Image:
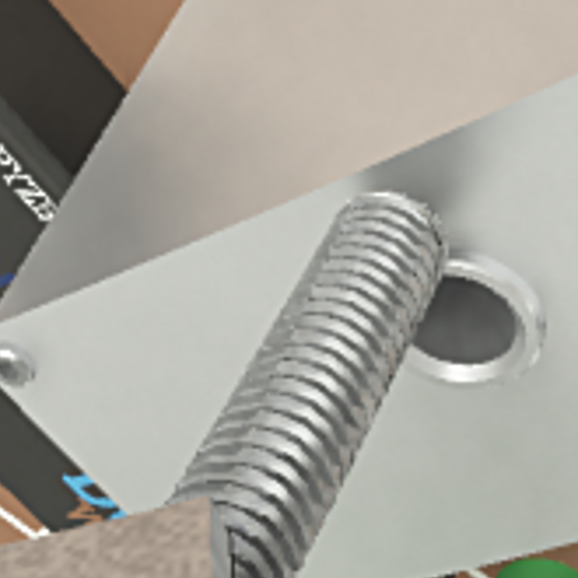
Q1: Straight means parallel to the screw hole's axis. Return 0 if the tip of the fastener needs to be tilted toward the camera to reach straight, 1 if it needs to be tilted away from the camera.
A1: 0
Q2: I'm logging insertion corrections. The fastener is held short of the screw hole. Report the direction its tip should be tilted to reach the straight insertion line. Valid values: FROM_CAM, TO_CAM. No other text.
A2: TO_CAM
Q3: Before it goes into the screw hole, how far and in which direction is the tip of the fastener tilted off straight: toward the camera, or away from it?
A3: 9° away from the camera
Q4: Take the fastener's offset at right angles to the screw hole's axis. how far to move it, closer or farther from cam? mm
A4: farther, 11.3 mm
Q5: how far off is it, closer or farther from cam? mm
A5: closer, 11.3 mm
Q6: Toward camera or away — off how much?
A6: 11.3 mm toward the camera.
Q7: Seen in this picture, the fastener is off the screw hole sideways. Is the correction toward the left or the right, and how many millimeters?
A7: Toward the right, 8.8 mm
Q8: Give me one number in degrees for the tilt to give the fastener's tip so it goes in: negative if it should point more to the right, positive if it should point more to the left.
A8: +4°
